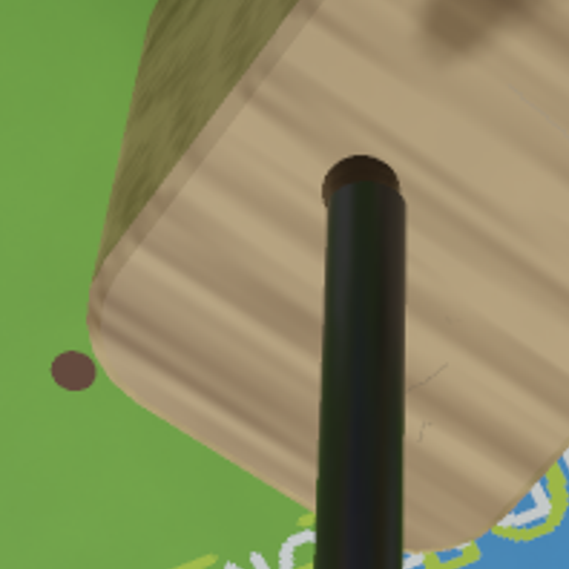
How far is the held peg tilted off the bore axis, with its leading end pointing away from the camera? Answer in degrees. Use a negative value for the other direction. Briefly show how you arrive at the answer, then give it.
Leading end at [367, 205]
20 mm back along its center line: [360, 473]
If it were straight, that would be at [367, 365]
The difference has a component of 122.8 px further from the camera
At about 16.1 px/mm, that's 122.8 / 16.1 = 7.6 mm
Its back end leans asin(7.6 / 20) = 22° that way, so its leading end points nearer to the camera
=> -22

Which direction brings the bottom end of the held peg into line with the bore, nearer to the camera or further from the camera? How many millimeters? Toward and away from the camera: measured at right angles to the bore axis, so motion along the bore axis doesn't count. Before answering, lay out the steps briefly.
Leading end at [367, 205], bore at [361, 191]
Gap along the axis ≈ 9.5 mm
Pushed straight in, it lands at [366, 142]
Its miss has a component of 49.1 px nearer to the camera
Scale that way ≈ 14.54 px/mm
Offset = 49.1 / 14.54 = 3.4 mm
=> Further, 3.4 mm

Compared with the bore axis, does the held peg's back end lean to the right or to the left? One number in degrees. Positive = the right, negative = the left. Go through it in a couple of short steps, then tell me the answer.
Leading end at [367, 205]
20 mm back along its center line: [360, 473]
If it were straight, that would be at [367, 365]
The difference has a component of 7.4 px to the left
At about 18.54 px/mm, that's 7.4 / 18.54 = 0.4 mm
Its back end leans asin(0.4 / 20) = 1° that way, so its leading end points to the right
=> -1
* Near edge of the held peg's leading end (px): [366, 177]
